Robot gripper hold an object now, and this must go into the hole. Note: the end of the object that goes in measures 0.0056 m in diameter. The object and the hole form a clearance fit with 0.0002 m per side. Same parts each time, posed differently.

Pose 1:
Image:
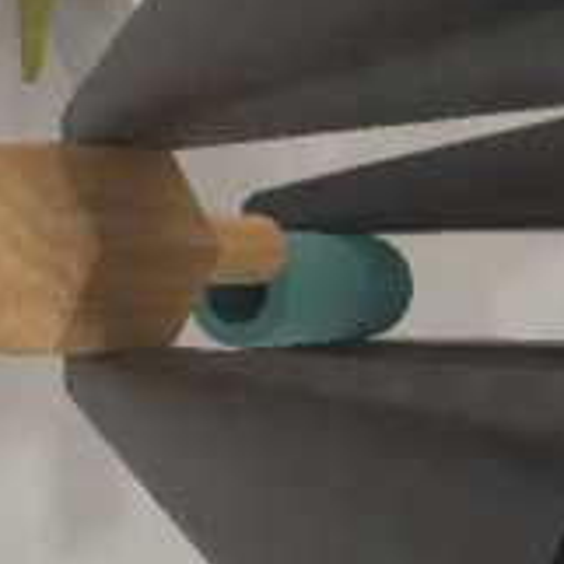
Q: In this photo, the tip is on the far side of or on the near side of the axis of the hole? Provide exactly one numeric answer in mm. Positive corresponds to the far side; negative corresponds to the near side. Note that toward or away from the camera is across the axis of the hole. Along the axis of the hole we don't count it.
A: -2

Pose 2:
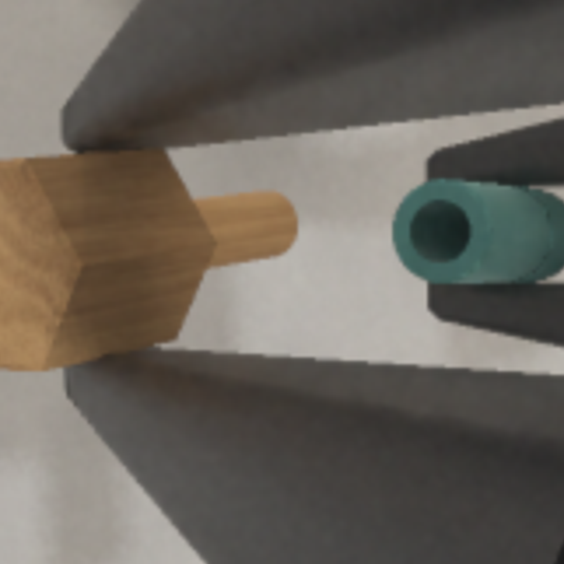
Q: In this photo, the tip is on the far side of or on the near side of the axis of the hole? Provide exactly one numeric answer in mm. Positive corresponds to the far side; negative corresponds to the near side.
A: 4

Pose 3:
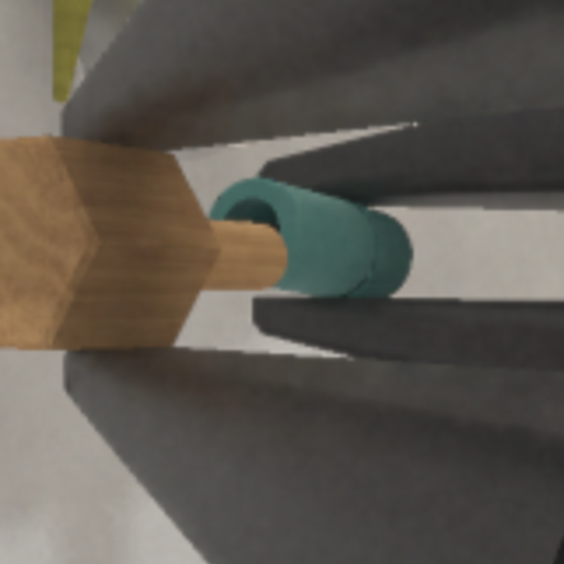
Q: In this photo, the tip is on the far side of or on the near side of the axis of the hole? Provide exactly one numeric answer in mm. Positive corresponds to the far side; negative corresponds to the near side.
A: -8

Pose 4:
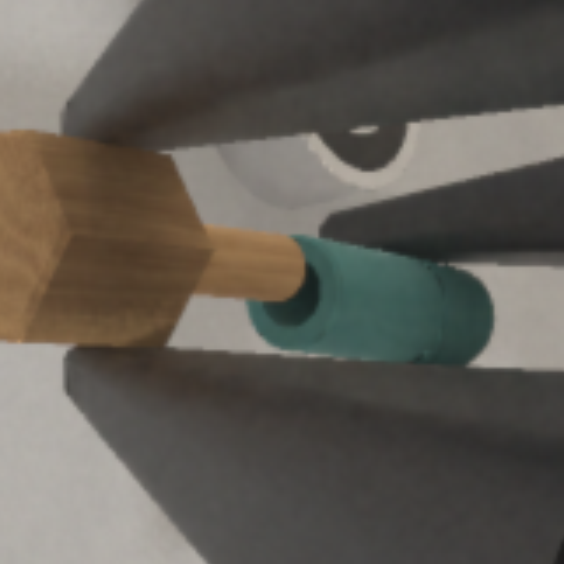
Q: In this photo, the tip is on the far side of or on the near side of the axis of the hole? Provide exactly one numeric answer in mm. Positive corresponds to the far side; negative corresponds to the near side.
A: -1

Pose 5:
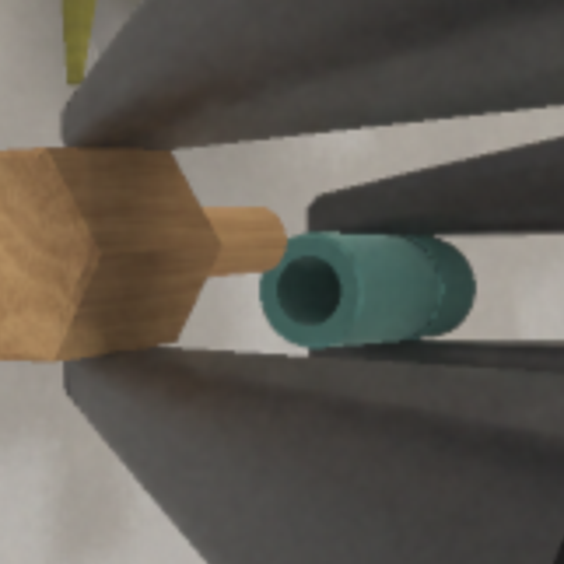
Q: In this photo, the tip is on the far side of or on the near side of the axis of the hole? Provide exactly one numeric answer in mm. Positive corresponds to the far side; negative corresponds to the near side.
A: 2

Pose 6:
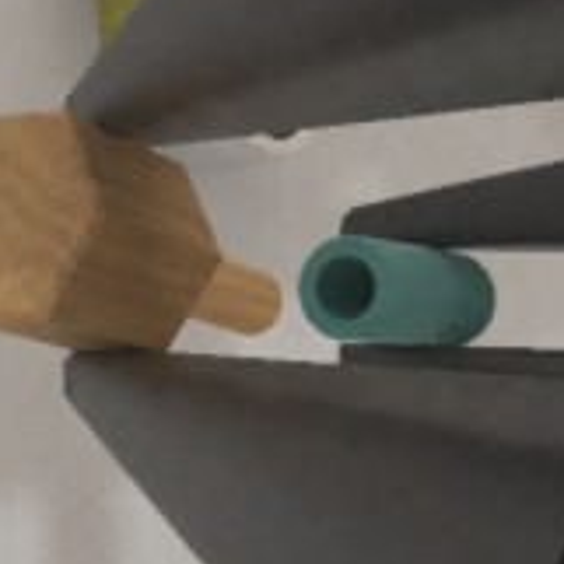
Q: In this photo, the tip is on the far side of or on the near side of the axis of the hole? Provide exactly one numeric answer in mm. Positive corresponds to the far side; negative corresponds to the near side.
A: 0

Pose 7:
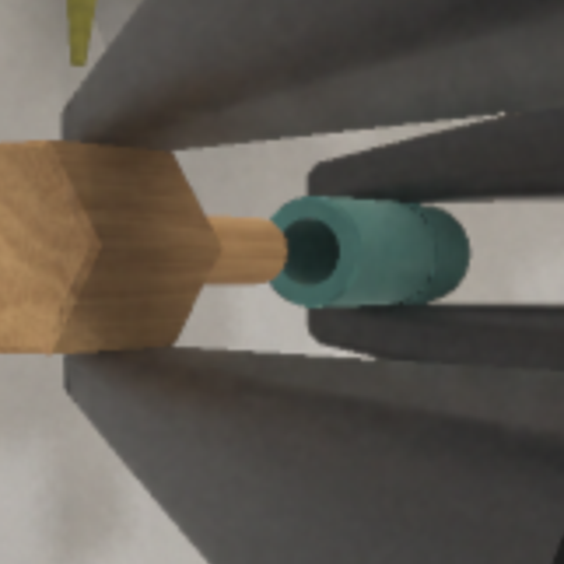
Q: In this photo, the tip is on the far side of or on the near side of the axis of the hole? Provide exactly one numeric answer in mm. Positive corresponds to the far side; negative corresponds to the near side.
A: 0

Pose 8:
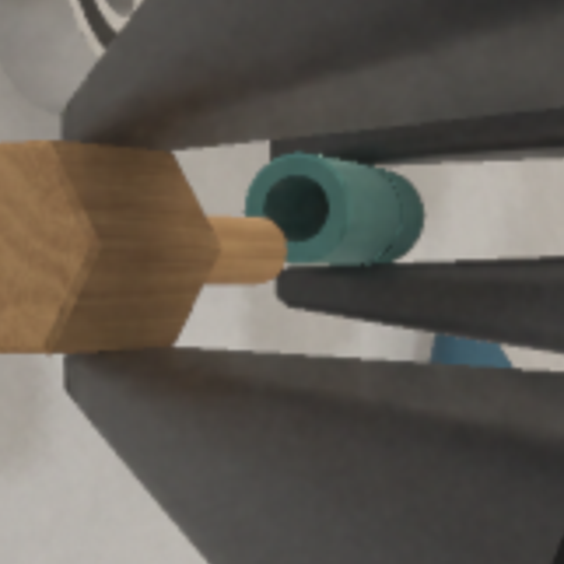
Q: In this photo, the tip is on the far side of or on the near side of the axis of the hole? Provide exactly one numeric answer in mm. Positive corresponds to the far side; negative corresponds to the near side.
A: 0
